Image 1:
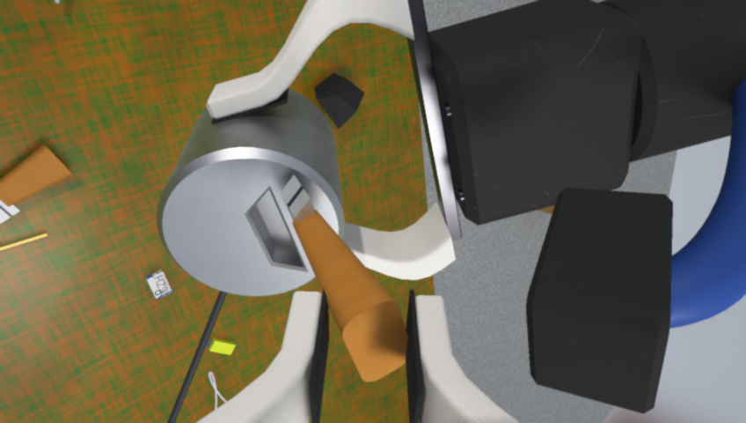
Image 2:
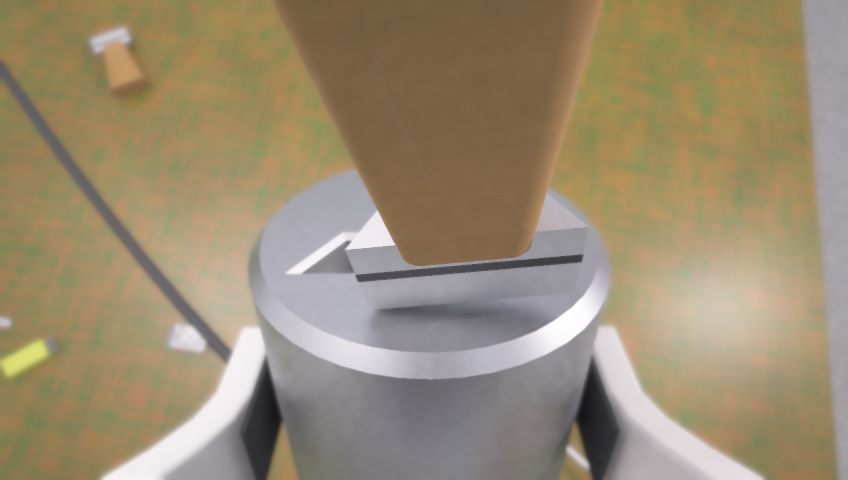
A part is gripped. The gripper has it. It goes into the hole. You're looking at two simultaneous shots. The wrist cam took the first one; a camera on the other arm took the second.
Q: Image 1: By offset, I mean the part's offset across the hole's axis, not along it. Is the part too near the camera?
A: Yes

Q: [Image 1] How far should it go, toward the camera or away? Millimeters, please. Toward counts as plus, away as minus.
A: -12.3 mm
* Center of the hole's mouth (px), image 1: [274, 236]
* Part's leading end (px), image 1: [298, 211]
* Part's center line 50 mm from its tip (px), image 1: [368, 325]
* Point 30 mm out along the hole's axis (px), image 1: [268, 302]
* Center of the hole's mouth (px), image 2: [409, 251]
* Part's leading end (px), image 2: [469, 284]
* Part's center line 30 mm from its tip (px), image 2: [452, 112]
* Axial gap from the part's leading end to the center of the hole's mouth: 2.6 mm
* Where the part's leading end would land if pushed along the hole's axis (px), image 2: [468, 298]
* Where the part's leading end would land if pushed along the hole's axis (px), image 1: [298, 206]

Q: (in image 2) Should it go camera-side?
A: No.
